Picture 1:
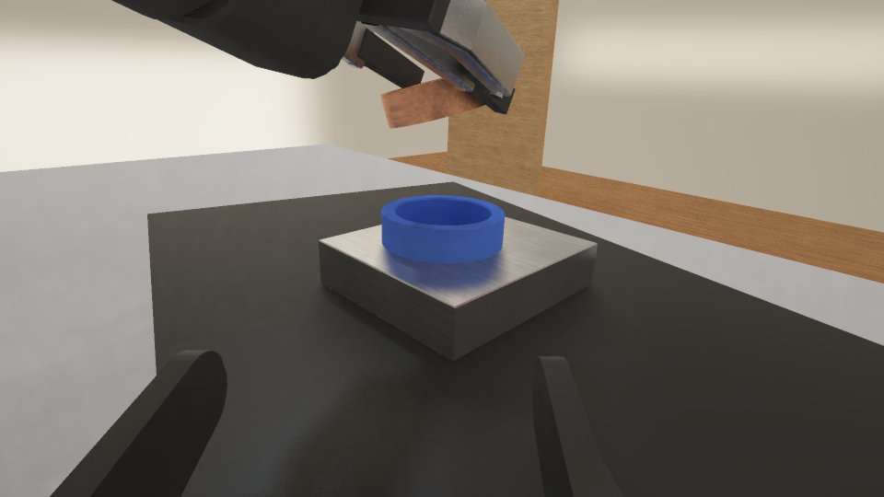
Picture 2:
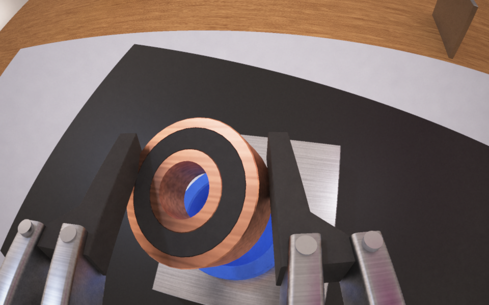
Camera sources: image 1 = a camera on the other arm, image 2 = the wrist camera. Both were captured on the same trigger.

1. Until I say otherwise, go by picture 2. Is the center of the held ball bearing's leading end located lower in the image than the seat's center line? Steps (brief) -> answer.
Bottom at (206, 198), seat at (232, 219)
Gap along the axis ≈ 44.8 mm
Pushed straight in, it lands at (229, 227)
Its miss has a component of 7.9 px down in the image
Scale that way ≈ 1.98 px/mm
Offset = 7.9 / 1.98 = 4.0 mm
=> yes

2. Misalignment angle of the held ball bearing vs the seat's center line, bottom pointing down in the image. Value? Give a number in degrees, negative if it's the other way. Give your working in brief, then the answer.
Bottom at (206, 198)
10 mm back along its center line: (190, 192)
If it were straight, that would be at (197, 187)
The difference has a component of 4.4 px down in the image
At about 3.09 px/mm, that's 4.4 / 3.09 = 1.4 mm
Its upper end leans asin(1.4 / 10) = 8° that way, so its bottom points up in the image
=> -8

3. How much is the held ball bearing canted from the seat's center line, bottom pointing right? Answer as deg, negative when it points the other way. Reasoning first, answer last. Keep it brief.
Bottom at (206, 198)
10 mm back along its center line: (190, 192)
If it were straight, that would be at (197, 187)
The difference has a component of 7.1 px left
At about 3.13 px/mm, that's 7.1 / 3.13 = 2.3 mm
Its upper end leans asin(2.3 / 10) = 13° that way, so its bottom points right
=> 13

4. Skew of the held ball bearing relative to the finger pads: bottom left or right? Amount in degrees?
right, 20 degrees
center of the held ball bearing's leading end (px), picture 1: (439, 114)
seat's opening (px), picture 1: (443, 210)
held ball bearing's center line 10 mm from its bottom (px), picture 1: (433, 91)
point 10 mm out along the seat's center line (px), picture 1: (443, 189)
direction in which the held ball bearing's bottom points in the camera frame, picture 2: [0.35, 0.31, 0.89]
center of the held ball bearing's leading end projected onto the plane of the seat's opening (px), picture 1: (436, 211)

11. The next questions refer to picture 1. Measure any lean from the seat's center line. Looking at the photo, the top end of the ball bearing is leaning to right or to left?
left

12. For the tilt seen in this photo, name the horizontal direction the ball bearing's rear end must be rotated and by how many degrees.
Right, 15°
